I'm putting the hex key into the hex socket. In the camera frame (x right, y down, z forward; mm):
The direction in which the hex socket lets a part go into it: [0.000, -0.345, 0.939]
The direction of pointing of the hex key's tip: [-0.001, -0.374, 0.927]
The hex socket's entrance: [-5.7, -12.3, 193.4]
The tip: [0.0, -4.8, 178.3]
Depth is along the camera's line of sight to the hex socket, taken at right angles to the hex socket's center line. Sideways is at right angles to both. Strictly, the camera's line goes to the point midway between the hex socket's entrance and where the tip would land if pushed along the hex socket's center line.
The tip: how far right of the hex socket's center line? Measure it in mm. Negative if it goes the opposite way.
5.8

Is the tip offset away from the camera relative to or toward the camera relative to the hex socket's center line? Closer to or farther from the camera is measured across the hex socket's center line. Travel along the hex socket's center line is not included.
away

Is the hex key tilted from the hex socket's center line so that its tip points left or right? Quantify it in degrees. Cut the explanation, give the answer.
0°

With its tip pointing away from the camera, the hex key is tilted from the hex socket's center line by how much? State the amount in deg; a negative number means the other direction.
-2
